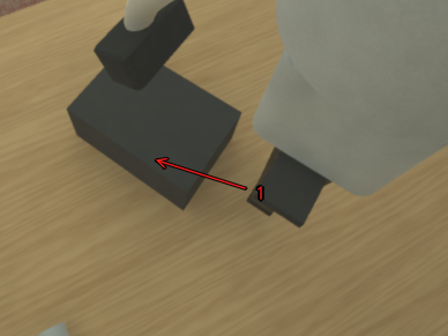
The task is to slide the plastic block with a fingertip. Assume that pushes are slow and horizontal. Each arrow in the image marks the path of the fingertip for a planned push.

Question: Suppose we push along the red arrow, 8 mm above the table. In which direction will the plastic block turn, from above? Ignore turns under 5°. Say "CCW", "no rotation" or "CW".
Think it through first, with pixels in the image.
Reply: The push goes from (245, 188) to (157, 160).
In the image, it goes mostly left.
The center of mass is at (154, 124). Projected to the push's height, it's at (154, 132).
The push's line passes below the center of mass.
Pushing left, below the center of mass, turns it clockwise.
Answer: CW
